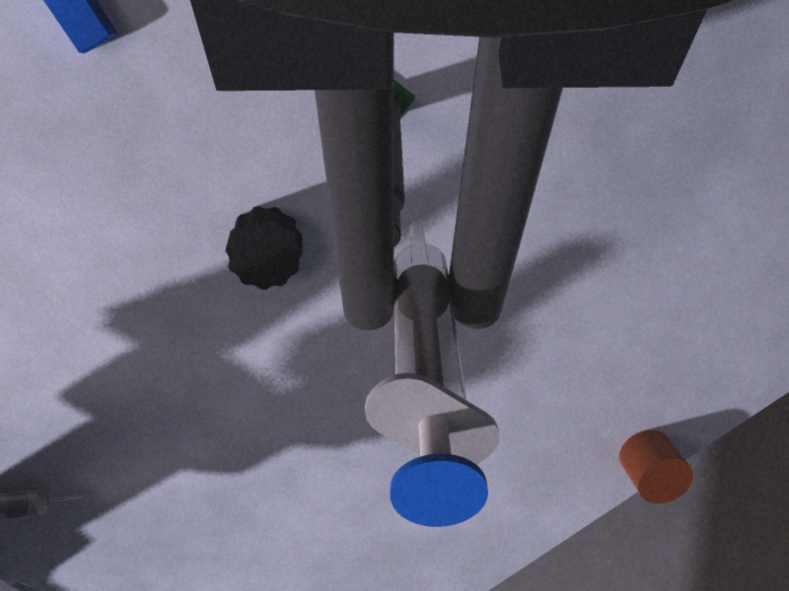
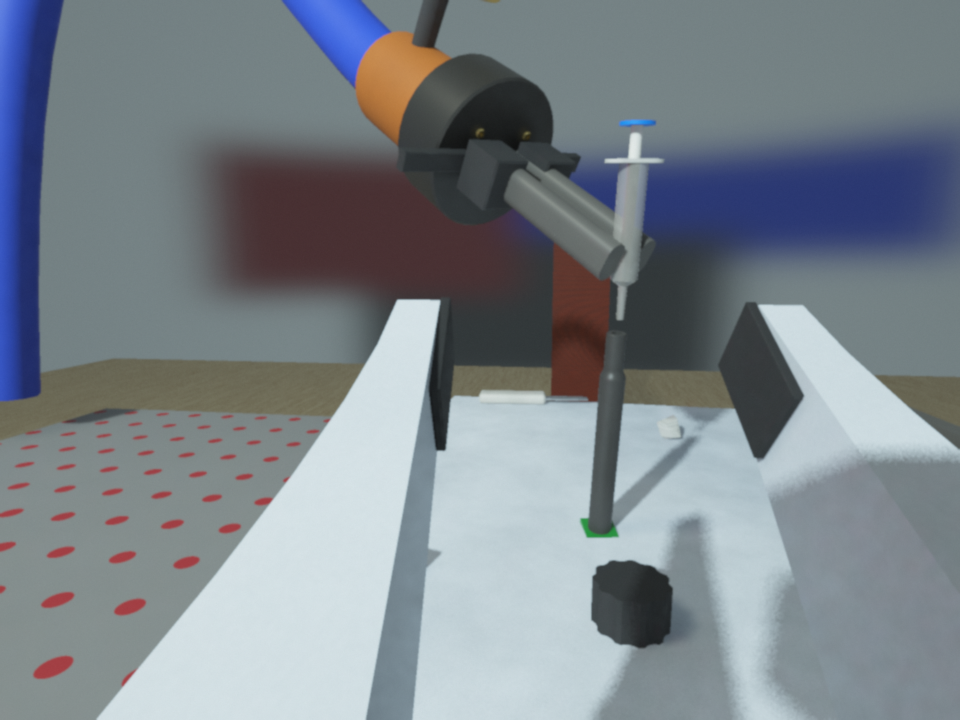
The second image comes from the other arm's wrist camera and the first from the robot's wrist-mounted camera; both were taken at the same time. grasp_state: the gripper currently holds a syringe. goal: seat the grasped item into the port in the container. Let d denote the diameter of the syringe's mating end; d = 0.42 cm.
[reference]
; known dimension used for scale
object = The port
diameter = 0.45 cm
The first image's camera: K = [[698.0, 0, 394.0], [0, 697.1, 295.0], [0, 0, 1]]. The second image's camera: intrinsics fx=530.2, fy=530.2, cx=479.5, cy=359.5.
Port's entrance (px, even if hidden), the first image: (383, 236)
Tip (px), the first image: (416, 226)
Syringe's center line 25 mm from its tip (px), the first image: (421, 278)
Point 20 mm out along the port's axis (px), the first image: (383, 276)
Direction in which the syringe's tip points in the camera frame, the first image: [-0.01, -0.56, 0.83]
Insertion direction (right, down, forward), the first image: [-0.01, -0.56, 0.83]
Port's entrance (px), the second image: (616, 333)
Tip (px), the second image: (619, 319)
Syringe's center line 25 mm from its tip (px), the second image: (624, 267)
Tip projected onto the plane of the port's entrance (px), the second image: (619, 327)
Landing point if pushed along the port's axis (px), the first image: (416, 219)
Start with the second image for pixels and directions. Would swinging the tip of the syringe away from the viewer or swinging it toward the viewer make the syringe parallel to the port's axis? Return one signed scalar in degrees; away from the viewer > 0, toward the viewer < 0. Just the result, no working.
0
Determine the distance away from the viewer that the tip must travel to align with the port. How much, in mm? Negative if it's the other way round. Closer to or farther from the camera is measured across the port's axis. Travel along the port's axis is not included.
-9.8
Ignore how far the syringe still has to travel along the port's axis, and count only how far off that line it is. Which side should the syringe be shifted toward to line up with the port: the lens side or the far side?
the lens side
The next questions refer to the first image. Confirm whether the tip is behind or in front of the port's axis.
In front
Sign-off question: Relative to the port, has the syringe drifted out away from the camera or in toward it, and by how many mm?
In toward the camera, 4.6 mm
